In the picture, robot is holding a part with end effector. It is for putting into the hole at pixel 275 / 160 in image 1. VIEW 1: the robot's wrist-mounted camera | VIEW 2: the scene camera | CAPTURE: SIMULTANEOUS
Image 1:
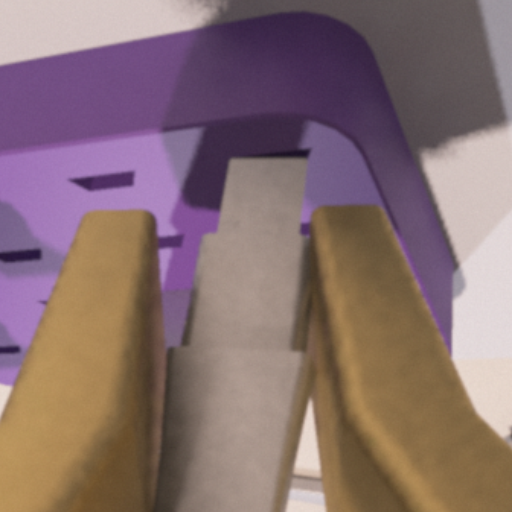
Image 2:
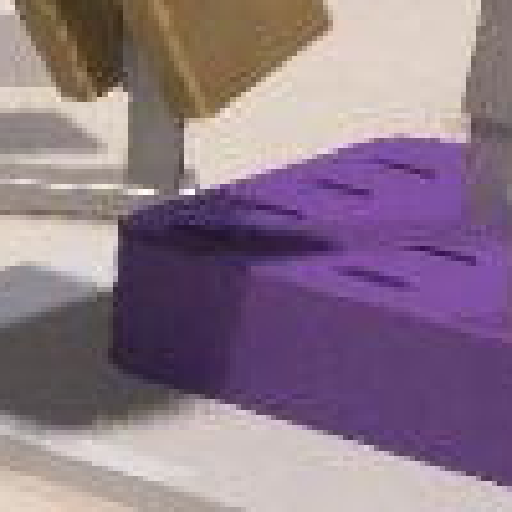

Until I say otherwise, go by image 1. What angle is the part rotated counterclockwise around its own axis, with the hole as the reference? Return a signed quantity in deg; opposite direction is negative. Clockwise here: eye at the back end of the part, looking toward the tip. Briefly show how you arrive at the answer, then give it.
Across its tip, its midline runs from (233,164) to (308,164)
Matched to the hole, that would run from (235,169) to (306,159)
So it's rolled about 12° clockwise
Answer: -12

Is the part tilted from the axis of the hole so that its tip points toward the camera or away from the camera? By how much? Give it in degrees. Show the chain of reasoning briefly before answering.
If it were straight, the part would be seen about 54° from end-on
It's seen about 52° from end-on
Its back end leans 54 - 52 = 2° toward the camera, so its tip points away from the camera
Answer: 2° away

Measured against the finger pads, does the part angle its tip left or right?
right

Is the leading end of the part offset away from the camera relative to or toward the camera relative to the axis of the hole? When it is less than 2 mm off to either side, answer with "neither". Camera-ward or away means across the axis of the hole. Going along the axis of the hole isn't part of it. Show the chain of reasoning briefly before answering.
Image 1: tip at (270,164), hole at (275,160)
Image 2: tip at (157,188), hole at (203,231)
Let g be the gap along the axis, d the offset away from image 1's camera, and s the offset to the right in image 1
s ≈ -0.5 mm
In image 1 it looks 0.5 mm out along the axis: 0.8 g + 0.59 d = 0.5
In image 2 it looks -5.6 mm across the axis (right is positive): 0.84 d - 0.54 s = -5.6
Solving: g = 5.8 mm, d = -7.0 mm
Answer: toward
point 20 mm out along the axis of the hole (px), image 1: (253,312)
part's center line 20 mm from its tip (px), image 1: (246,329)
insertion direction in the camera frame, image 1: [0.13, -0.82, 0.55]
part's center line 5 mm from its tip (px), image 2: (159,145)
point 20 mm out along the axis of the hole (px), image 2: (217,61)
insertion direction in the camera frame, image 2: [-0.07, 0.99, 0.16]
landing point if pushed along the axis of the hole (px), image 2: (153,237)
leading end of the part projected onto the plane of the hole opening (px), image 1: (276,123)
